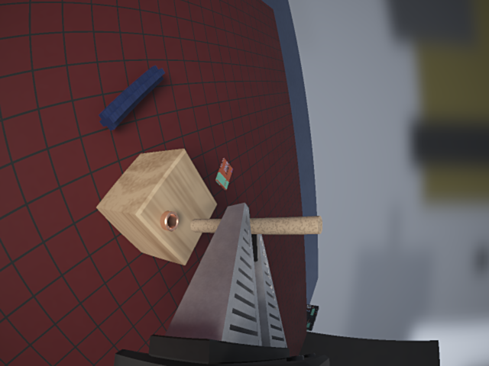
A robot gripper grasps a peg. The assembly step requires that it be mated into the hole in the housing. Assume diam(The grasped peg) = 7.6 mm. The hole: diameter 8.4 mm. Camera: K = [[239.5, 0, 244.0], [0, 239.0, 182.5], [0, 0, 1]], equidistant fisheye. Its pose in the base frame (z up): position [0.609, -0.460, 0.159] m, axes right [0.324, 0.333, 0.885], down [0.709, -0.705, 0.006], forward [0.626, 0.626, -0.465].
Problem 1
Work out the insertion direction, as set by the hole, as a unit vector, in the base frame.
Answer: [0.00, 0.00, -1.00]

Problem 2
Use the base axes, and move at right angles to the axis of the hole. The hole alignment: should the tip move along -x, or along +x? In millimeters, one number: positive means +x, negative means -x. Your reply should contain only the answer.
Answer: -1

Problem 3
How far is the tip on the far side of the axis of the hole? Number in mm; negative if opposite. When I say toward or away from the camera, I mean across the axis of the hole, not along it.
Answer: 1

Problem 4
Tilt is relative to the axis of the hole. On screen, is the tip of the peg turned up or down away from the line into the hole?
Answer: down

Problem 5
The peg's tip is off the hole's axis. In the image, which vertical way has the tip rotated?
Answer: Down

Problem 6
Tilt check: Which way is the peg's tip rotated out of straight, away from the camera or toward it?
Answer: The tip is rotated 7° away from the camera.

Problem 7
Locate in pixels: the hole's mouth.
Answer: (172, 221)

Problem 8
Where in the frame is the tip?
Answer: (195, 225)

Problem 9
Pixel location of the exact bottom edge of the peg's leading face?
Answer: (194, 231)

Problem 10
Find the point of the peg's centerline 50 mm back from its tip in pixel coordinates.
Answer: (275, 225)

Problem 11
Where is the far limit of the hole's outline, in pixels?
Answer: (177, 222)

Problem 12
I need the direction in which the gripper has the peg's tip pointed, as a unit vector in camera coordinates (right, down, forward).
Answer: [-0.83, 0.10, 0.55]

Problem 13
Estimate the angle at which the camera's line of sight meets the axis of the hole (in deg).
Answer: 46 deg

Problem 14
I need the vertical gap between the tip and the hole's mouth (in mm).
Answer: 17 mm

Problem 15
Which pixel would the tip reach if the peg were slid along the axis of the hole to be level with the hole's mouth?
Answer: (173, 222)

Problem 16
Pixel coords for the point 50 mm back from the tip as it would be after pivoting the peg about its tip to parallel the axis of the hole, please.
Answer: (279, 235)

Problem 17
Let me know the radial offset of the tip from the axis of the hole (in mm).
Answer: 1 mm
